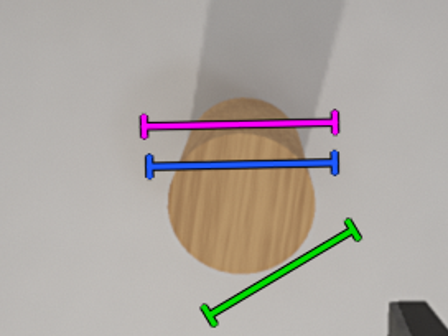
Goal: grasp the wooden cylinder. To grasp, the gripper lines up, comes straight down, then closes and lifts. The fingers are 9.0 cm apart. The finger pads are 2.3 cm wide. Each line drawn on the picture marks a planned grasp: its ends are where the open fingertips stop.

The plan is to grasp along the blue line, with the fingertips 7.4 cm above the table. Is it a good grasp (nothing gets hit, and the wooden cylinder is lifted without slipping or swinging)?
Yes.
